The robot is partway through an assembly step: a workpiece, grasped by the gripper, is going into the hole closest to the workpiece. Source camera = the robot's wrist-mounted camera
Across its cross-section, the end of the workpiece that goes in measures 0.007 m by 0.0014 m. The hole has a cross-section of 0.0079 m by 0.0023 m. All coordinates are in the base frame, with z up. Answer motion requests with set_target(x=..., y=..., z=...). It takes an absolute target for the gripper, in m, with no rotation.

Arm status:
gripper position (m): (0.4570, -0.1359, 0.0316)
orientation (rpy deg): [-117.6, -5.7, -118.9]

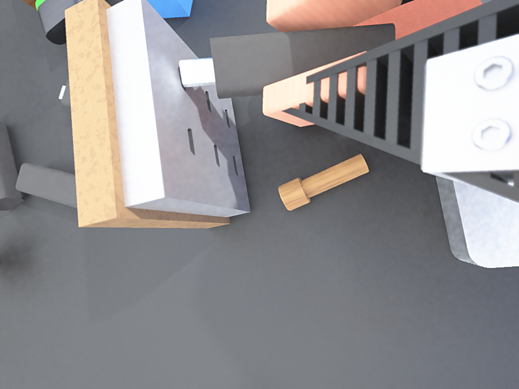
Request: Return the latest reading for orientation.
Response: [-117.6, -5.7, -118.9]
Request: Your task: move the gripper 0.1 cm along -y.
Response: set_target(x=0.4570, y=-0.1369, z=0.0316)
